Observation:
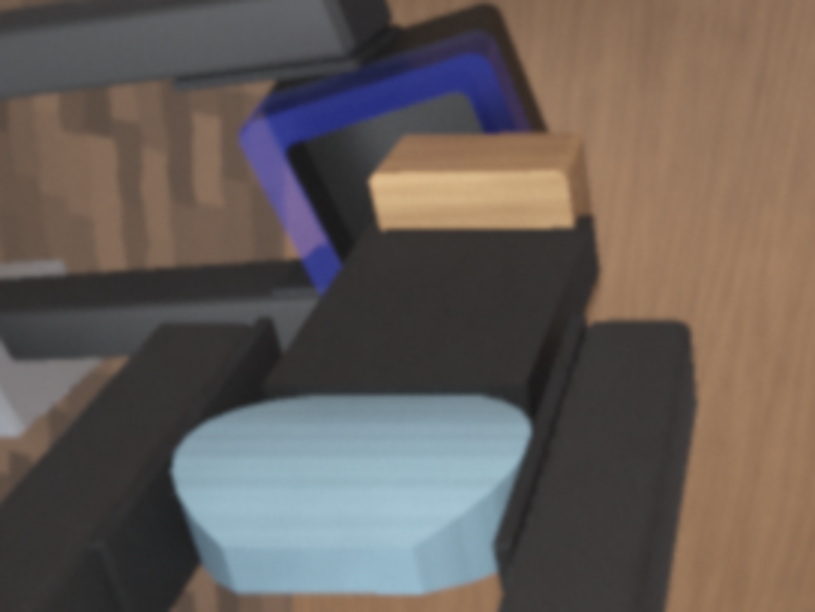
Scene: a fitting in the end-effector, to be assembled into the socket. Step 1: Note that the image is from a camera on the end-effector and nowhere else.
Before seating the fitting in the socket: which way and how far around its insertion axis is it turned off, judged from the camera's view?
clockwise 13°

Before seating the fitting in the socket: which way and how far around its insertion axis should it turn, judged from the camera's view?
counterclockwise 13°

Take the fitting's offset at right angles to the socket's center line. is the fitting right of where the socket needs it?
yes

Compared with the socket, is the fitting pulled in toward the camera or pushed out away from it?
Pulled in

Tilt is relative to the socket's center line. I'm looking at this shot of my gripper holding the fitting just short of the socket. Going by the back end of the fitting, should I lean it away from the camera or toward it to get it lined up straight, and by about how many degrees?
Toward the camera, 7°

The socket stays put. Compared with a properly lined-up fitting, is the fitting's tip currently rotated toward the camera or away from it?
The tip is rotated 7° toward the camera.

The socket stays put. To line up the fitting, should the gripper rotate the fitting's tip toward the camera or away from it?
Rotate the tip 7° away from the camera.

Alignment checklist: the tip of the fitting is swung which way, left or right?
right

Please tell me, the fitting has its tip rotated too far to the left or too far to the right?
Too far to the right.

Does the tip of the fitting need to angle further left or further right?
Further left
